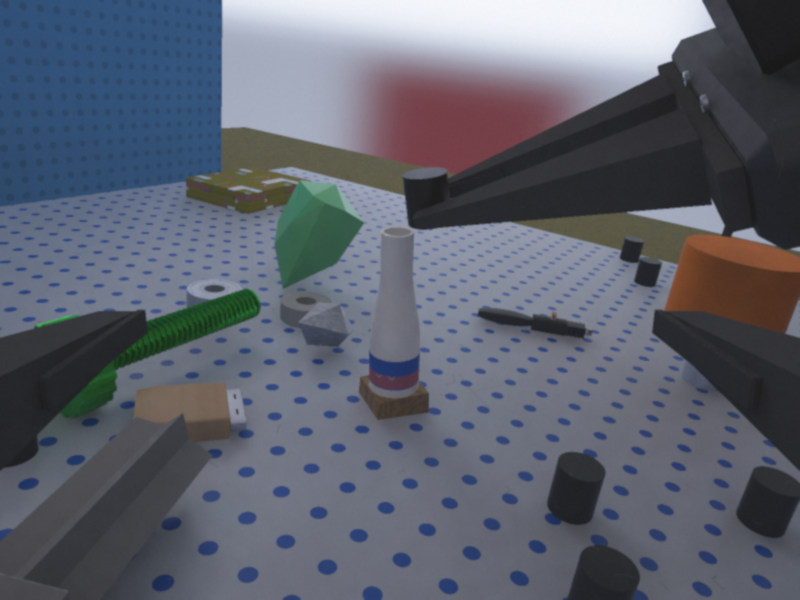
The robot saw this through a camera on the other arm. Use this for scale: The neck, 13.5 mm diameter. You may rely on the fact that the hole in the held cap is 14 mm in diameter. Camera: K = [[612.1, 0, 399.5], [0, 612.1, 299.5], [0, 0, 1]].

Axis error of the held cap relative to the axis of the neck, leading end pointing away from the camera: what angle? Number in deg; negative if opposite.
0

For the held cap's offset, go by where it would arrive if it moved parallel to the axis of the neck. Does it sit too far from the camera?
No.

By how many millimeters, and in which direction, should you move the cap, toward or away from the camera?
8 mm away from the camera

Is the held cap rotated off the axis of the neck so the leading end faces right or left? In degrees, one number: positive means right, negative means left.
8

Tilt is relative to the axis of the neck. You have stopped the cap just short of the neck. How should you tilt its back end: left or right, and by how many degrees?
Right, 8°

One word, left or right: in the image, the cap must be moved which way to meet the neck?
left

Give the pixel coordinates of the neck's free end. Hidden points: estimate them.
(397, 231)

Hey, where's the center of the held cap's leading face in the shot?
(429, 222)

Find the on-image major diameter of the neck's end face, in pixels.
33

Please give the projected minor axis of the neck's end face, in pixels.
11

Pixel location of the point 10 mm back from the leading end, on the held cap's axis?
(427, 197)

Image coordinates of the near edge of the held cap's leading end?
(430, 229)

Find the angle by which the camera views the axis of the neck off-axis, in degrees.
72

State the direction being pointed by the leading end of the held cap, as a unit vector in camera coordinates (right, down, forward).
[0.12, 0.90, 0.42]

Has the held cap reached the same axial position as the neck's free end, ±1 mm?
No

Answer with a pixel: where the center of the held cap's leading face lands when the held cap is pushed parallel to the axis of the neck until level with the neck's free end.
(429, 239)
